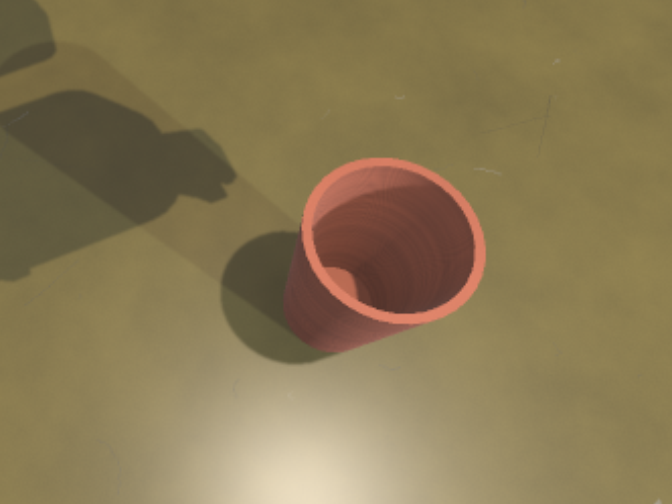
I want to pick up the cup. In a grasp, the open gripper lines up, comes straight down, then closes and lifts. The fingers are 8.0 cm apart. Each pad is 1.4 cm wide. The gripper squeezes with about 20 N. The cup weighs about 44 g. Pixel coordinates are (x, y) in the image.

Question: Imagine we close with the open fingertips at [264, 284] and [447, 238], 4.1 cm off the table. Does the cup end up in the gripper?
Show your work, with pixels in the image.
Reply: Way in: clear.
The fingers overlap it by 3.9 cm from their tips.
Width at the pads: 6.1 cm
Once gripped, the pads press on it head-on.
Weight: about 44 g
Center of mass: [355, 278], 0.6 cm horizontally from the middle of where it's gripped
The pads can hold that.
Answer: Yes.
